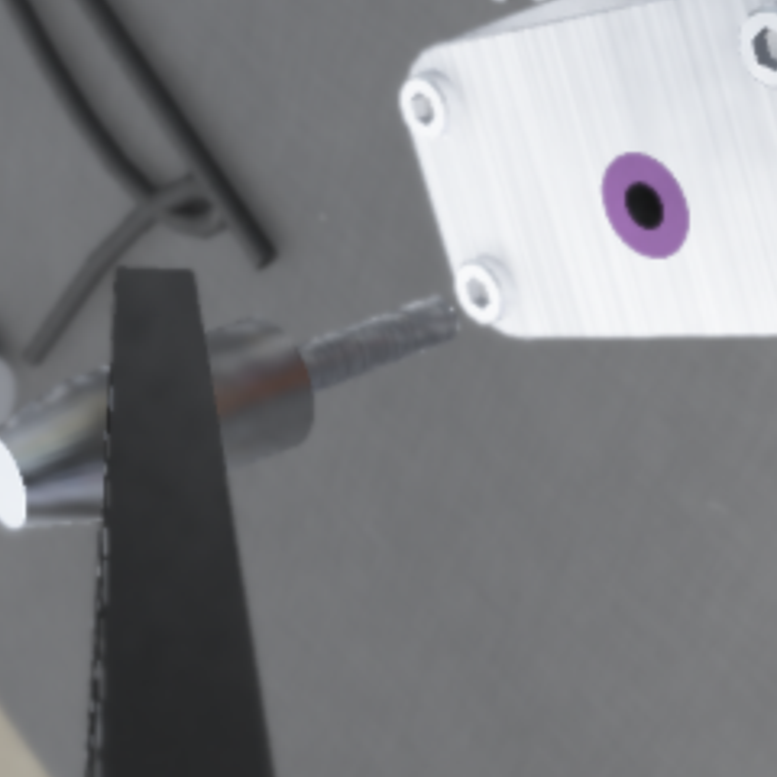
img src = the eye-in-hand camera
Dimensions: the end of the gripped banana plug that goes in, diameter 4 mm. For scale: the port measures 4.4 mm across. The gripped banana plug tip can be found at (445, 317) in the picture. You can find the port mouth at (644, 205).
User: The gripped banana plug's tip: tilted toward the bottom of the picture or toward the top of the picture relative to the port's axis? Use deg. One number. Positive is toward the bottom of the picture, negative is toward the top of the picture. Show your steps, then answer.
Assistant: Tip at (445, 317)
30 mm back along its center line: (142, 429)
If it were straight, that would be at (150, 457)
The difference has a component of 28.9 px toward the top of the picture
At about 13.56 px/mm, that's 28.9 / 13.56 = 2.1 mm
Its rear end leans asin(2.1 / 30) = 4° that way, so its tip points toward the bottom of the picture
=> 4
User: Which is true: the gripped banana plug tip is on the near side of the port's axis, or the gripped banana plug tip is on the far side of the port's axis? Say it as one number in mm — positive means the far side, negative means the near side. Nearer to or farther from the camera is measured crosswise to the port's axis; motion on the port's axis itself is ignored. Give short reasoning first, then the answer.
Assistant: Tip at (445, 317), port at (644, 205)
Gap along the axis ≈ 22.9 mm
Pushed straight in, it lands at (637, 226)
Its miss has a component of 16.0 px to the far side
Scale that way ≈ 8.07 px/mm
Offset = 16.0 / 8.07 = 2.0 mm
=> 2.0
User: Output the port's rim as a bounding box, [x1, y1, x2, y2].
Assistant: [624, 181, 664, 229]
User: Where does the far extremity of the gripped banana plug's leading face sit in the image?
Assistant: (436, 321)
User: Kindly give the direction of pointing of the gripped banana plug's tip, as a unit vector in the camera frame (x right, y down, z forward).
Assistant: [0.83, -0.26, 0.50]
